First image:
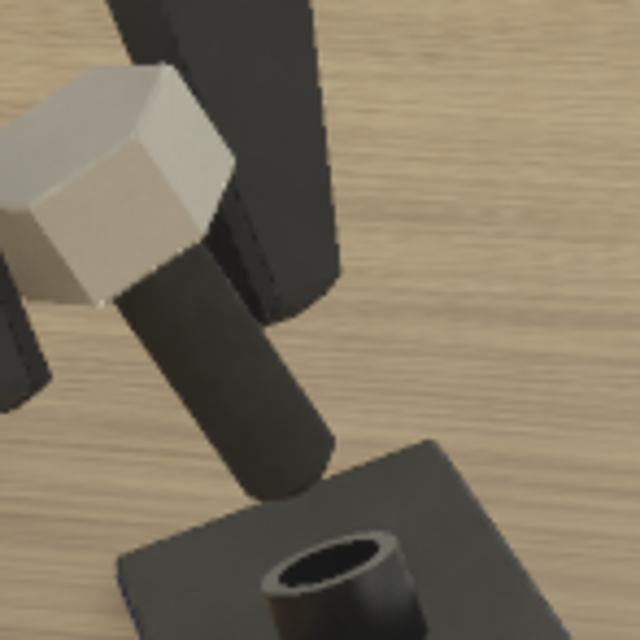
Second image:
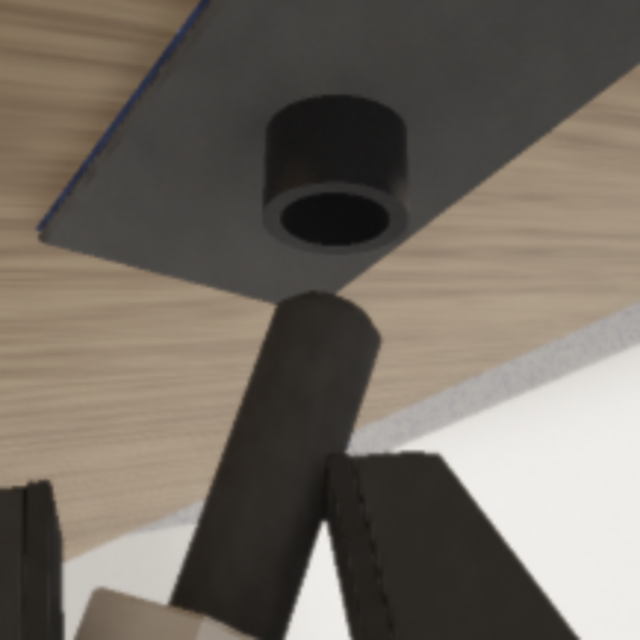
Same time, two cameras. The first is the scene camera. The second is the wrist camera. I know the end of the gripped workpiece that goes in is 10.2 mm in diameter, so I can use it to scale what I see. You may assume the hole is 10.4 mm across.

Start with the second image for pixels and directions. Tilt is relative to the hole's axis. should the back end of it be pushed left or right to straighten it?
right
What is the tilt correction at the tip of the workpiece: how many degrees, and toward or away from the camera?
2.5° away from the camera
